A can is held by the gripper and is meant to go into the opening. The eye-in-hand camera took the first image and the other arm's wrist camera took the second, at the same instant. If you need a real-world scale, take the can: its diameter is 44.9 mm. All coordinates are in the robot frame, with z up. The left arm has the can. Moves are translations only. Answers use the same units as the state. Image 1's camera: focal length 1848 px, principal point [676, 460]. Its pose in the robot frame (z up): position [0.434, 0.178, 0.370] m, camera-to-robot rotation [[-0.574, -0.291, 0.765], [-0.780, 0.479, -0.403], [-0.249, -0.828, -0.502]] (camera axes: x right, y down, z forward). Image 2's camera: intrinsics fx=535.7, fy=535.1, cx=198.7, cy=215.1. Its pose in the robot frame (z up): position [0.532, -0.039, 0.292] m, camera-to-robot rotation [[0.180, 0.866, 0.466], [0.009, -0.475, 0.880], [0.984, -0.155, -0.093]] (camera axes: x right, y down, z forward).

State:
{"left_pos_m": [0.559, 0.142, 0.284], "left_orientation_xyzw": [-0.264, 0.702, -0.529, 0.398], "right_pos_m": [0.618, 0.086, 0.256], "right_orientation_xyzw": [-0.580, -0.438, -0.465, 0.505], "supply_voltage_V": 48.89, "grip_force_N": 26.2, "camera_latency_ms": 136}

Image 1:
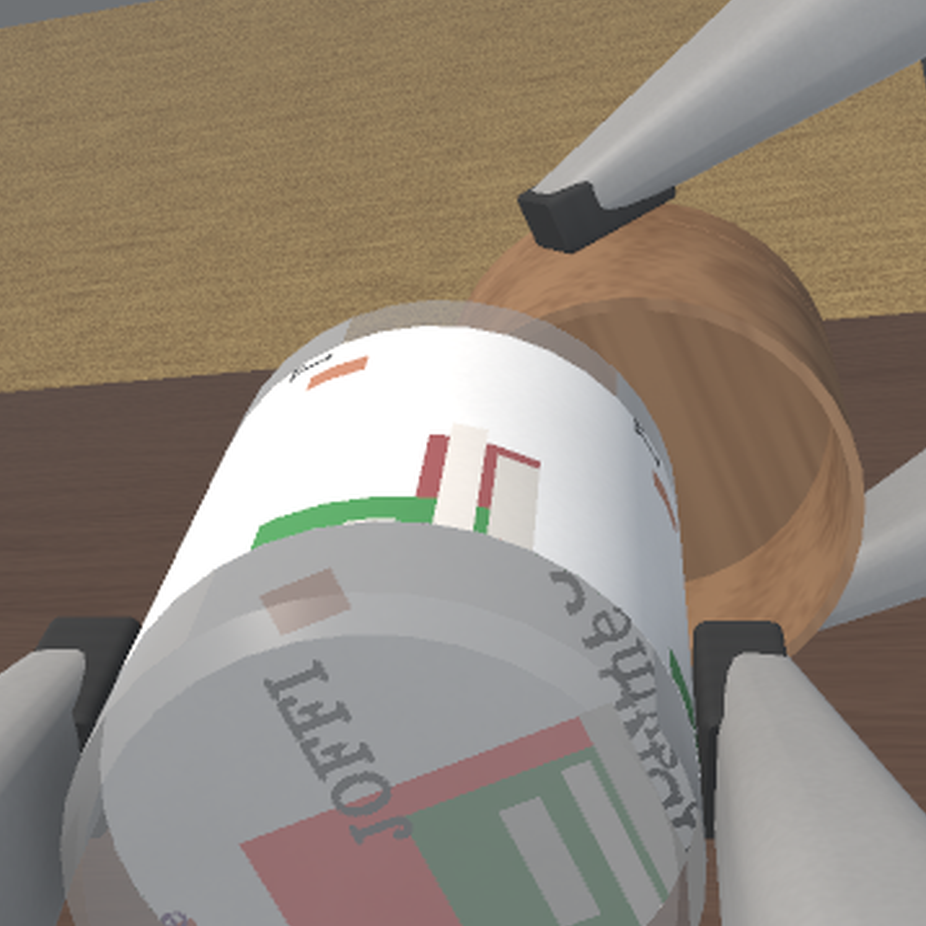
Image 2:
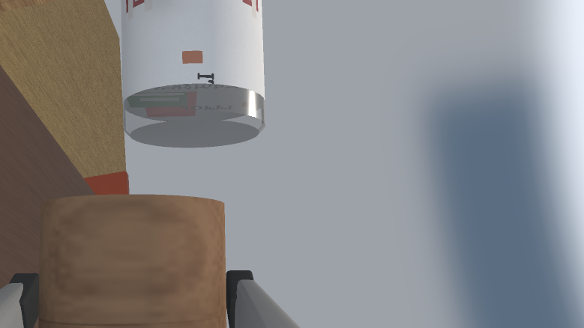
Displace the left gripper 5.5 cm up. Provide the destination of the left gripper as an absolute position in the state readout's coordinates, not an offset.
[0.559, 0.142, 0.339]
